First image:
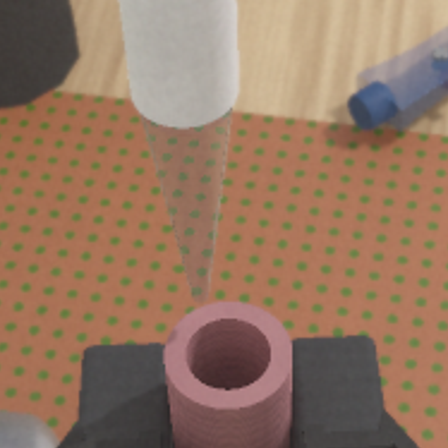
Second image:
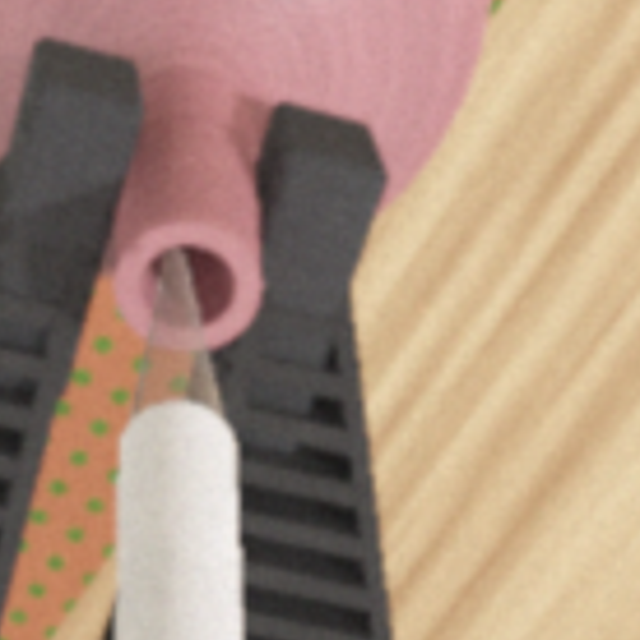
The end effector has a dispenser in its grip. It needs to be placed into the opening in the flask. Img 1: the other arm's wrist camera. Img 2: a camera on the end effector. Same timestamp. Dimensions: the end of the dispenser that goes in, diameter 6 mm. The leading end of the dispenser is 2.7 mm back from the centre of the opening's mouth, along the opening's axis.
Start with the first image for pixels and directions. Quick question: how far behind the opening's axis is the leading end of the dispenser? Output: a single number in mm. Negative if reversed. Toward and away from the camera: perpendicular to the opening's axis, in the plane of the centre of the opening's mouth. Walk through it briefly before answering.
The first image: leading end at [200, 296], opening at [228, 353]
The second image: leading end at [174, 257], opening at [187, 288]
Let g be the gap along the axis, d the offset away from the first image's camera, and s the offset to the right in the first image
s ≈ -1.9 mm
In the first image it looks 4.5 mm out along the axis: 0.56 g + 0.83 d + 0.01 s = 4.5
In the second image it looks -2.0 mm out along the axis: 0.52 g - 0.82 d + 0.23 s = -2.0
Solving: g = 2.7 mm, d = 3.6 mm
Final answer: +3.6

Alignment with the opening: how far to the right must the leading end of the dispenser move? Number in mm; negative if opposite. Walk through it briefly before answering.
Leading end at [200, 296], opening at [228, 353]
Gap along the axis ≈ 2.7 mm
Pushed straight in, it lands at [201, 317]
Its miss has a component of 24.1 px to the left
Scale that way ≈ 12.91 px/mm
Offset = 24.1 / 12.91 = 1.9 mm
Final answer: +1.9

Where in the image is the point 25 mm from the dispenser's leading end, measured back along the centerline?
[181, 48]

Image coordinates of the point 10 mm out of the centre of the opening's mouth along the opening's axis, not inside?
[224, 274]

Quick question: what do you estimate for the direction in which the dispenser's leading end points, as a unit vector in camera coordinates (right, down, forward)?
[0.02, 0.58, 0.81]

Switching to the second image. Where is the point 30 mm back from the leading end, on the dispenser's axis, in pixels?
[177, 535]

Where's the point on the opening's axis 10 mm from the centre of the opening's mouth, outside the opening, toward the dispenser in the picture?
[189, 370]

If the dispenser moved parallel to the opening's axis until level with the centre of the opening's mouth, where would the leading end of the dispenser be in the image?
[174, 235]
